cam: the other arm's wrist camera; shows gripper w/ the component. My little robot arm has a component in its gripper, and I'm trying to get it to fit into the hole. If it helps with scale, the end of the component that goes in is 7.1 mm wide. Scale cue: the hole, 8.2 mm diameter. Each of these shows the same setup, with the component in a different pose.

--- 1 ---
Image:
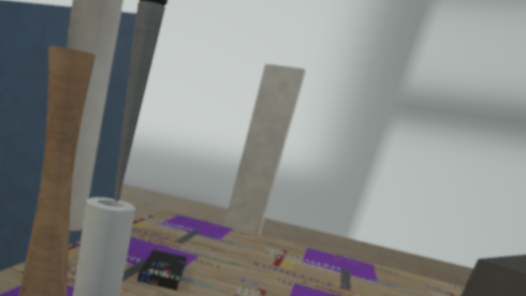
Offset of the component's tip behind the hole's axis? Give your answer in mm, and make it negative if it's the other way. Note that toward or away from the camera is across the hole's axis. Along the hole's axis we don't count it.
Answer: -2
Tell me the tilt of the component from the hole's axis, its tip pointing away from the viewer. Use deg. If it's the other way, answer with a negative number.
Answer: -1.3

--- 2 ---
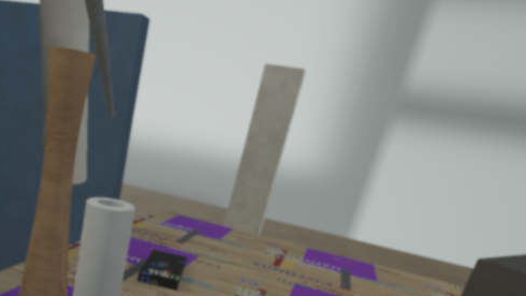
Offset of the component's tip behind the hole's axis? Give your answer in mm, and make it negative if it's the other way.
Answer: +4
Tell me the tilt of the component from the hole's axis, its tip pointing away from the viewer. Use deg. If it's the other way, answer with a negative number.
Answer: +10.3

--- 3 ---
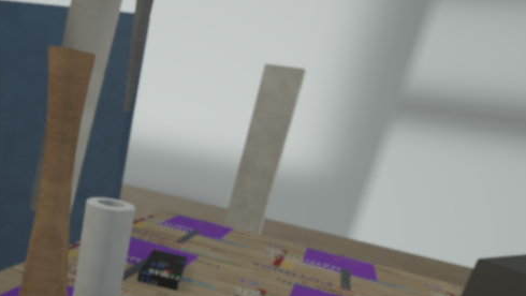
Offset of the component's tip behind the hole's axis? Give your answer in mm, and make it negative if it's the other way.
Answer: 0
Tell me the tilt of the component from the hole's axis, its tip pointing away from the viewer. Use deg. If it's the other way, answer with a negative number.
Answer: 0.0

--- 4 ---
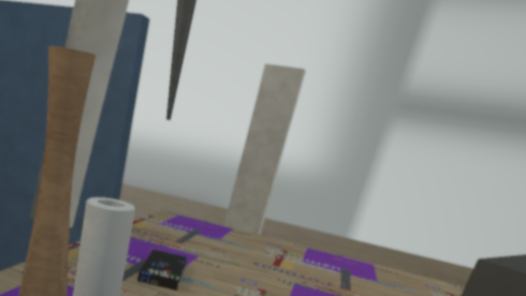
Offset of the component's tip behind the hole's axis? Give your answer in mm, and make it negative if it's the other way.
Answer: -3
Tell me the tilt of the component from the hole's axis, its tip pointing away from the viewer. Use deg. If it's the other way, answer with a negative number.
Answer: +16.4
